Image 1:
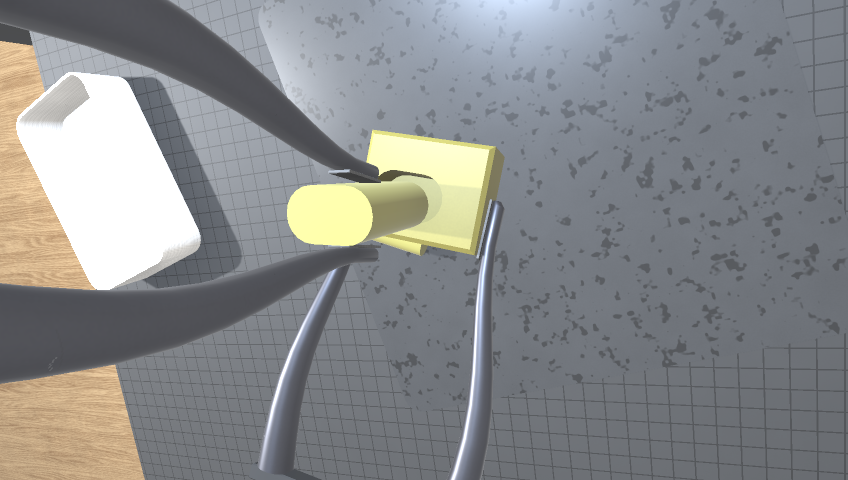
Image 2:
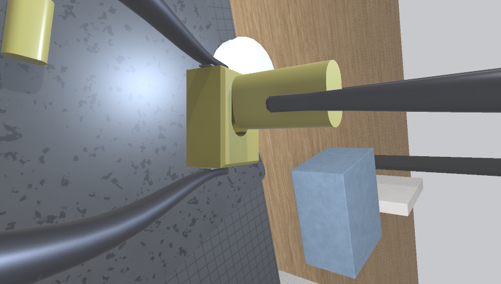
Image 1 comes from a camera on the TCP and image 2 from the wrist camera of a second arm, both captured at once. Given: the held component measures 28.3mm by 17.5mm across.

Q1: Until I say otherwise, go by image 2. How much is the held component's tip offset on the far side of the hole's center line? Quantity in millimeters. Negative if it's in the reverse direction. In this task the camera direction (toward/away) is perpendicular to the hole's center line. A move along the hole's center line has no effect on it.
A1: -3.6

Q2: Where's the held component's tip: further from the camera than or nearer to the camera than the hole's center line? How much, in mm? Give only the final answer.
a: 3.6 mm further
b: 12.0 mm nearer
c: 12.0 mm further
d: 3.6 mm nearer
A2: d

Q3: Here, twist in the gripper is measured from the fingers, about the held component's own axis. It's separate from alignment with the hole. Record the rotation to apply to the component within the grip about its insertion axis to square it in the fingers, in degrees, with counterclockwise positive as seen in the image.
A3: +3°

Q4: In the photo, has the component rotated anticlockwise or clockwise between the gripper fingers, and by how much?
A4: It has rotated 3° clockwise between the fingers.

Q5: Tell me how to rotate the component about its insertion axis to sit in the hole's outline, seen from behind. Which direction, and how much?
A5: Clockwise, 8 degrees

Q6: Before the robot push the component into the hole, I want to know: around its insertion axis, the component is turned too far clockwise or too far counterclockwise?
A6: Too far counterclockwise

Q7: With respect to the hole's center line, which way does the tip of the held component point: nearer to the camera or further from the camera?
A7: further

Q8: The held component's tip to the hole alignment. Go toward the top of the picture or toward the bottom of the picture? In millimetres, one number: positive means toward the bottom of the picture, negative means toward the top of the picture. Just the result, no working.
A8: 3.3

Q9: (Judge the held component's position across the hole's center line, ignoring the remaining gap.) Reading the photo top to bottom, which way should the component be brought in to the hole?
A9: Toward the bottom
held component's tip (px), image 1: (393, 204)
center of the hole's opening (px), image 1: (405, 196)
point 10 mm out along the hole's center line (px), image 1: (396, 193)
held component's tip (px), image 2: (243, 102)
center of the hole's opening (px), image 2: (240, 108)
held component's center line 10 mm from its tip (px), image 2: (258, 100)
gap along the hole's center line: 3.9 mm
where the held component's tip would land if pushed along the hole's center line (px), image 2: (236, 102)
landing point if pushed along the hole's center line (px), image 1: (397, 205)
